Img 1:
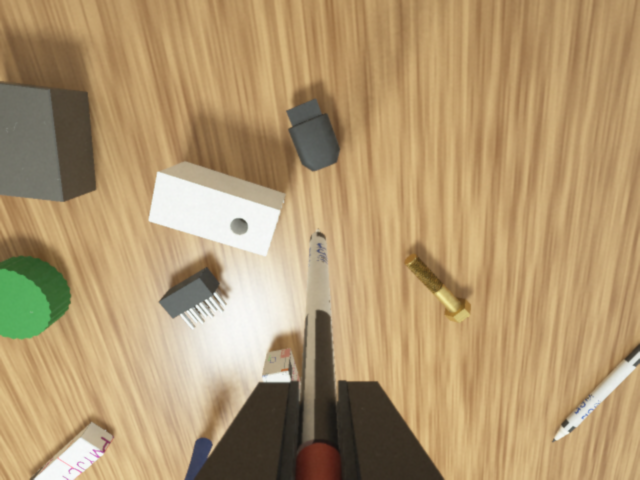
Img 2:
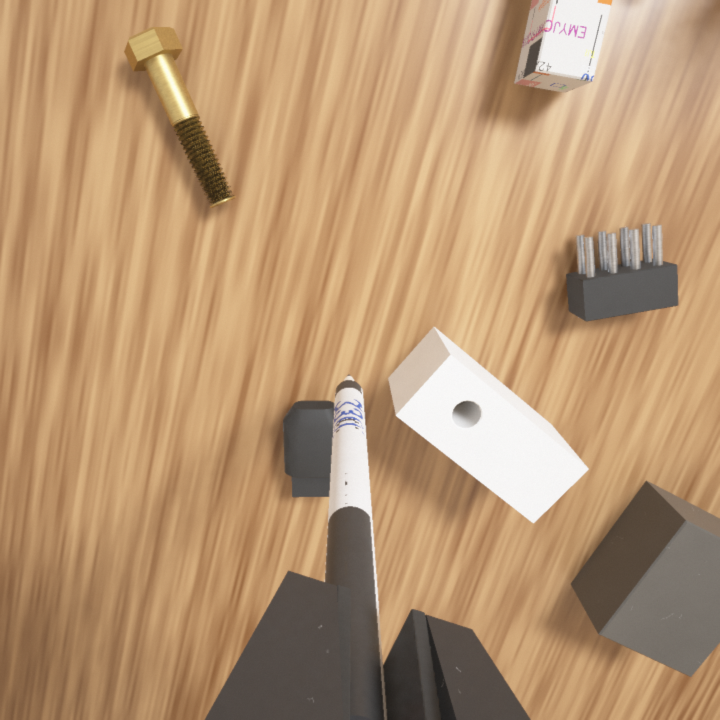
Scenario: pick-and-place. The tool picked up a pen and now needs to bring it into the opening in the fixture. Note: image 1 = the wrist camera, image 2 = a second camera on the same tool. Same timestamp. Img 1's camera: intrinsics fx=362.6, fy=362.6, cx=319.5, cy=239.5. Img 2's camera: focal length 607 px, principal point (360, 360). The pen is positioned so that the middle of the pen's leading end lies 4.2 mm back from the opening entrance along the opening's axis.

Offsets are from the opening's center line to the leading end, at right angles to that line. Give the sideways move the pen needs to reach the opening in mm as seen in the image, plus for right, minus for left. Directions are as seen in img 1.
-39.4 mm
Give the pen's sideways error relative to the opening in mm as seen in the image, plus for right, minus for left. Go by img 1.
+39.4 mm
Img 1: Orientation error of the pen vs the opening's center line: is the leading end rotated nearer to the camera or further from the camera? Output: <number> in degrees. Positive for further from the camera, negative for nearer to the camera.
0
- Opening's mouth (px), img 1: (239, 226)
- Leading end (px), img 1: (318, 228)
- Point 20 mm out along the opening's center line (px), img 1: (230, 239)
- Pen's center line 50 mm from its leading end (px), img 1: (318, 268)
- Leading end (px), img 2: (348, 375)
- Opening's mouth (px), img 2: (466, 414)
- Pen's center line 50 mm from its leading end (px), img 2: (349, 440)
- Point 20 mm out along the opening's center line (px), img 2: (479, 439)
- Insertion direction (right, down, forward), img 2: [-0.02, -0.28, 0.96]
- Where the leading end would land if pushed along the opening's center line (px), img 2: (348, 371)
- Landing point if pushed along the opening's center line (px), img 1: (318, 226)
